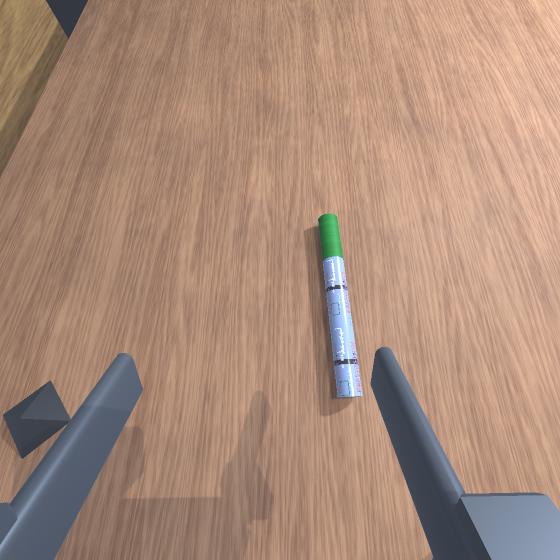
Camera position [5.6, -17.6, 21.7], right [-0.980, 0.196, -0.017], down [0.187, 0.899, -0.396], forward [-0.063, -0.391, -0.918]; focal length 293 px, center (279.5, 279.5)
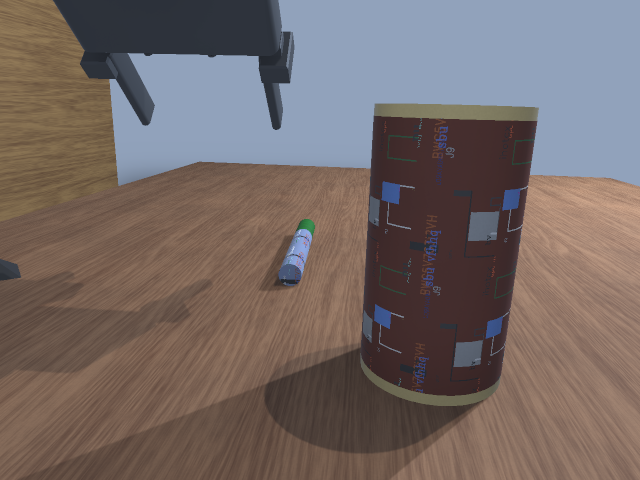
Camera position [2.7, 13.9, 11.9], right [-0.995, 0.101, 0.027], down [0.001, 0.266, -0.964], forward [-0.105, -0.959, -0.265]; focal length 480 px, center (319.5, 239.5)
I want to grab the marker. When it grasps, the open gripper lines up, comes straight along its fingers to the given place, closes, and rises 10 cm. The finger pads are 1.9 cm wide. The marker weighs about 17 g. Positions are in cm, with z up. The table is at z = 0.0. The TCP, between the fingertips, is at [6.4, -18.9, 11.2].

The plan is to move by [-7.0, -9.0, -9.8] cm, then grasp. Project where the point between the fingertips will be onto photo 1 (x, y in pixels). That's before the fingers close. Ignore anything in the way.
[336, 249]

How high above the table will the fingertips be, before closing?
1.4 cm

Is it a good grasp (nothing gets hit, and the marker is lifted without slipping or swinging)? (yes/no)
yes
